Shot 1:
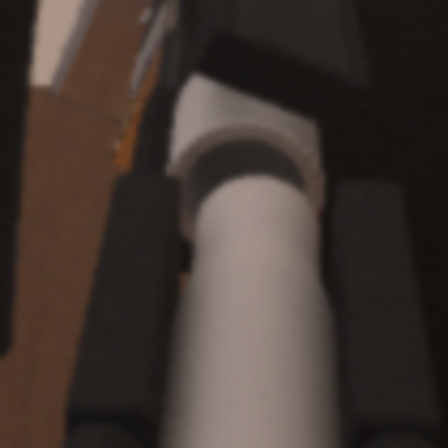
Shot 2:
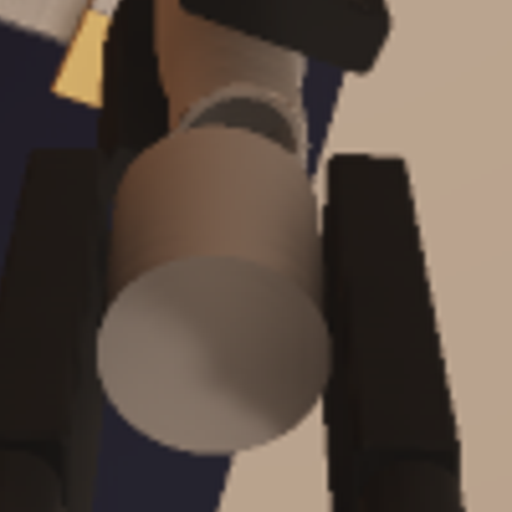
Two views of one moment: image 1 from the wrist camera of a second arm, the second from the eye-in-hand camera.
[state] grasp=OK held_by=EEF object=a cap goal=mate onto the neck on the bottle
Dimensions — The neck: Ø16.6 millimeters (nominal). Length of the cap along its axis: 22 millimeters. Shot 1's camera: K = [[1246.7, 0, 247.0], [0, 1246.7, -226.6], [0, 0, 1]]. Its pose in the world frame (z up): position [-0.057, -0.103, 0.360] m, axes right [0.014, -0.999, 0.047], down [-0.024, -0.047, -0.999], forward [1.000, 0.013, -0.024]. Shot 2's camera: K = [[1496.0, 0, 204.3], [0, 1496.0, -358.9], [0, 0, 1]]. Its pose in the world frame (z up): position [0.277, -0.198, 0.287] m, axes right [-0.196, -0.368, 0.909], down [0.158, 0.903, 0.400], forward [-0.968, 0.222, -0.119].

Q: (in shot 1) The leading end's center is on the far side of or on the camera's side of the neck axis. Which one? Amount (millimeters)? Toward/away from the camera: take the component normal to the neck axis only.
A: far side, 2.7 mm
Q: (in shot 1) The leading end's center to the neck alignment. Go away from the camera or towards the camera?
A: towards
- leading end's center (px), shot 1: (244, 194)
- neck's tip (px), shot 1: (256, 228)
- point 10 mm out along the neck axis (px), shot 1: (258, 185)
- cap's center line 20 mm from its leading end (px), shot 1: (245, 126)
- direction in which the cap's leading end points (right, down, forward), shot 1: [0.00, 0.22, -0.97]
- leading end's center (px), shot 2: (216, 215)
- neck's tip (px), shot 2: (239, 148)
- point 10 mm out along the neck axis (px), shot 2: (244, 199)
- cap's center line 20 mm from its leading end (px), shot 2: (214, 341)
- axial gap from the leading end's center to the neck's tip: 11.8 mm
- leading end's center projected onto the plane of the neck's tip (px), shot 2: (212, 154)
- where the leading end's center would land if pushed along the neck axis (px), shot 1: (242, 244)
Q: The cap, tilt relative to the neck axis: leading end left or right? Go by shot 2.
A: right
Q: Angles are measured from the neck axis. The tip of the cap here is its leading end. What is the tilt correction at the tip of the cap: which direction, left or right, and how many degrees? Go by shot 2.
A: Left, 3°
